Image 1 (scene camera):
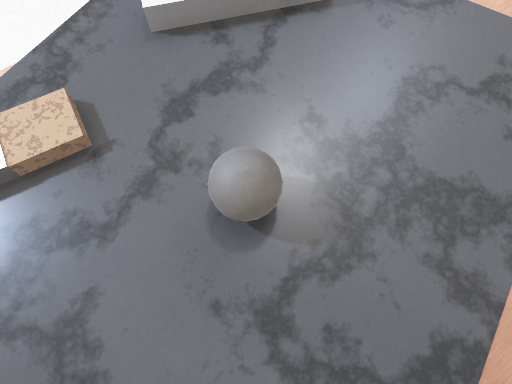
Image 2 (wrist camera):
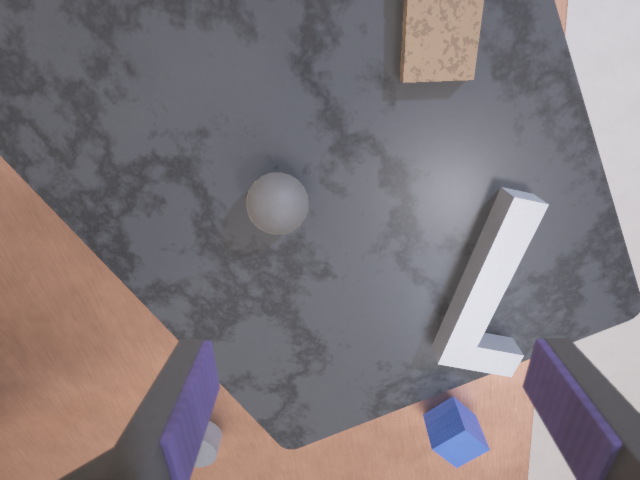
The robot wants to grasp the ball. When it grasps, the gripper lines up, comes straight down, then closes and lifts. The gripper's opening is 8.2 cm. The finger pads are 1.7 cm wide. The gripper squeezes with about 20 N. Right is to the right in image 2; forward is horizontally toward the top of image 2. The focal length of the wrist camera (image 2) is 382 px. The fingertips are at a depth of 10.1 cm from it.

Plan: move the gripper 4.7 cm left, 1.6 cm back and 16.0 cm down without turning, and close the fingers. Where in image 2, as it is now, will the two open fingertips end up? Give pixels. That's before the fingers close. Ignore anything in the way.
(212, 205) and (336, 203)

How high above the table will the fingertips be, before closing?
1.7 cm

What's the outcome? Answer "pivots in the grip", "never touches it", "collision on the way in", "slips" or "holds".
holds
